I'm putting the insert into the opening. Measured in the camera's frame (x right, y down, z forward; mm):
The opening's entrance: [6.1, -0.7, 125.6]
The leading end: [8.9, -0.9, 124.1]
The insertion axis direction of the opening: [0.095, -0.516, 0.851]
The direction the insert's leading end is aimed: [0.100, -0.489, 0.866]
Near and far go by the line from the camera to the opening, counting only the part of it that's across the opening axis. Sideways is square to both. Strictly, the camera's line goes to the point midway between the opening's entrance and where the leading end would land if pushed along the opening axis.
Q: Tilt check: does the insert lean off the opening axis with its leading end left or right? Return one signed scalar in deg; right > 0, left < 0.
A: 0
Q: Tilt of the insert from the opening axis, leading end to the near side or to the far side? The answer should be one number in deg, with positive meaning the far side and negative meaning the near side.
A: 2
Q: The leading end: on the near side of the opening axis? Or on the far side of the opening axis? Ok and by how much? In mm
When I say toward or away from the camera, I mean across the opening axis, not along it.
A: 1.1 mm to the near side
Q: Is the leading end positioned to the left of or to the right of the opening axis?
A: Right
